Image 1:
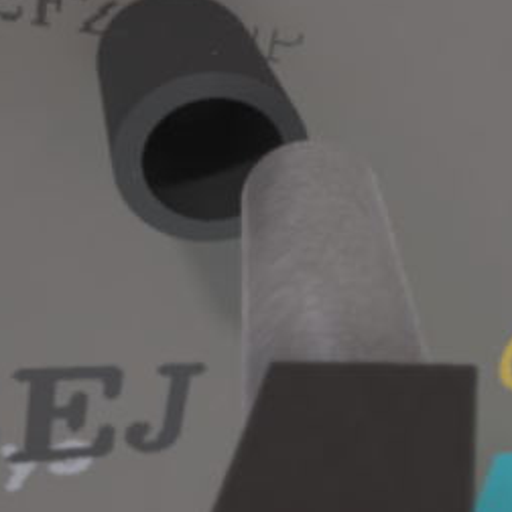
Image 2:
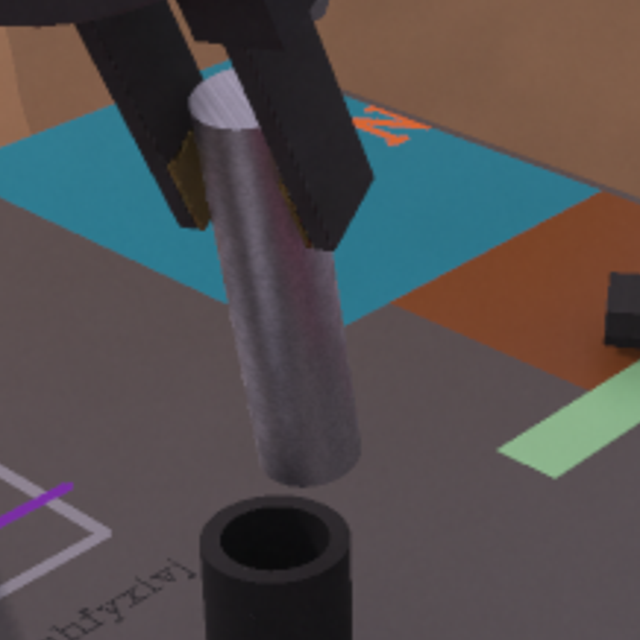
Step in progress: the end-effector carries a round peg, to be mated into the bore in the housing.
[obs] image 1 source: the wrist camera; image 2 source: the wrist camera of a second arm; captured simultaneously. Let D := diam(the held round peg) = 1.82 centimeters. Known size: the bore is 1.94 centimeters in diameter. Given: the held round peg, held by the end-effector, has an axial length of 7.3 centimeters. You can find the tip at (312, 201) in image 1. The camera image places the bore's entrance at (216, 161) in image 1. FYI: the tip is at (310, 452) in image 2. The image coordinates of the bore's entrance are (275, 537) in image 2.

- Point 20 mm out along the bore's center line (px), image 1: (243, 232)
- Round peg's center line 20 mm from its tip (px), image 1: (324, 284)
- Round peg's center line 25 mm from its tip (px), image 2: (291, 341)
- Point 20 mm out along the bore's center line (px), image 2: (270, 442)
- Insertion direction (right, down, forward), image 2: [0.00, 0.83, 0.56]
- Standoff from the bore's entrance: 12.5 mm
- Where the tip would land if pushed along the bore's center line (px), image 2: (312, 510)
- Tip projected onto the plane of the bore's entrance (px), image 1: (291, 161)
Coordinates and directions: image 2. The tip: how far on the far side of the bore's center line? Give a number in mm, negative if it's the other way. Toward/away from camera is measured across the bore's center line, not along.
8.0
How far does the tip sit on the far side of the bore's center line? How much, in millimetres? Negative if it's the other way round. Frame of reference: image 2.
8.0
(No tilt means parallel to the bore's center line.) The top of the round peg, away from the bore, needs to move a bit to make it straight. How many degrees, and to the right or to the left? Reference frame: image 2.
6° to the right
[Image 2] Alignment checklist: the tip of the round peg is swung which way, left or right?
right
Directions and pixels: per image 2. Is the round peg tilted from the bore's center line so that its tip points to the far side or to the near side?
Far side
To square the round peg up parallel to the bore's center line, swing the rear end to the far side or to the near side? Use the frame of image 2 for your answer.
Far side
